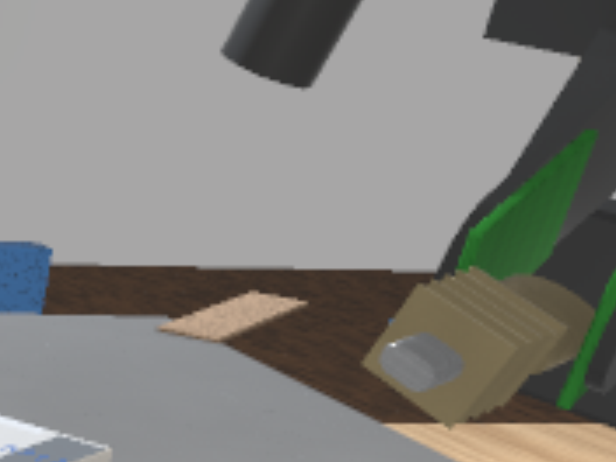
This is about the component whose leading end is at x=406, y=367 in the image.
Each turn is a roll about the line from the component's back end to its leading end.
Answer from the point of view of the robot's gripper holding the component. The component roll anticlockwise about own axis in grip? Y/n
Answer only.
yes
